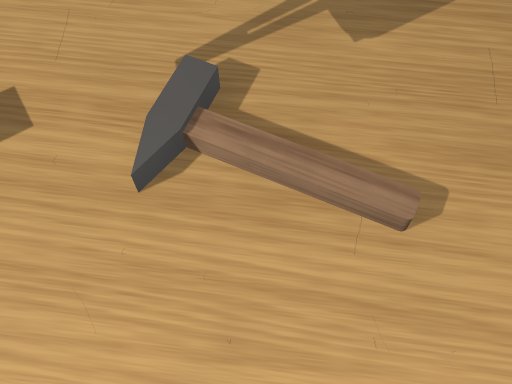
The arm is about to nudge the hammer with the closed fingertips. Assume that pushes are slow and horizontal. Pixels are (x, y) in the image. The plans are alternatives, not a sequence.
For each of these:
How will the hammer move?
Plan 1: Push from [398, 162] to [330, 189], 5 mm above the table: It slides, and turns clockwise by about 10° (seen from above).
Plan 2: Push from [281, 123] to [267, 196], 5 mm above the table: It slides, and turns clockwise by about 30° (seen from above).
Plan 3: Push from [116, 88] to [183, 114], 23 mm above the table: It slides along with almost no turn.
